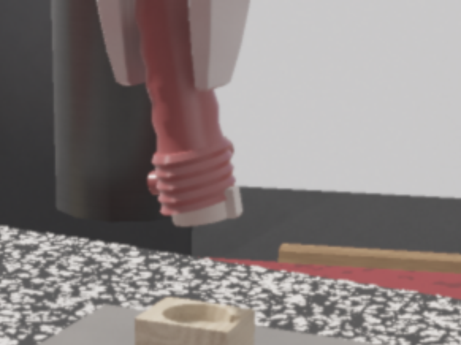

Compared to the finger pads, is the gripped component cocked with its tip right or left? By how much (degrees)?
right, 11 degrees
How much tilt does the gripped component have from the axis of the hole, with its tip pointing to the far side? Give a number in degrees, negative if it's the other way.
-4
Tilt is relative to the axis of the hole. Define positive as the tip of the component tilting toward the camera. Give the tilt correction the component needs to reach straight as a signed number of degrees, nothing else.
-4
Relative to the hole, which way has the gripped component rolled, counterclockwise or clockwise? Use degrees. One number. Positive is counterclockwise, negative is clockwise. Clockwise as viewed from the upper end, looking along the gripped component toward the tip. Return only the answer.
0
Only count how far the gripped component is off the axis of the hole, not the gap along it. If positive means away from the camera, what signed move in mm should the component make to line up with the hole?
-8.1 mm
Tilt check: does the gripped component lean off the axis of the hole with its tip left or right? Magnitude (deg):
right, 10 degrees
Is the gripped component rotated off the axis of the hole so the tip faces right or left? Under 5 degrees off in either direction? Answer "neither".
right
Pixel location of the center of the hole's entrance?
(196, 313)
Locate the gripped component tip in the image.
(203, 219)
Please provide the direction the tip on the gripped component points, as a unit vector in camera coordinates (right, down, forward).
[0.16, 0.94, 0.29]
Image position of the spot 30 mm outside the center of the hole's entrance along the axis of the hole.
(197, 220)
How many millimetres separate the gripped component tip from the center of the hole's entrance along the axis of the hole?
28.4 mm
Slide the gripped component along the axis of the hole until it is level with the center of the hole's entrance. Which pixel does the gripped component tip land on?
(201, 306)
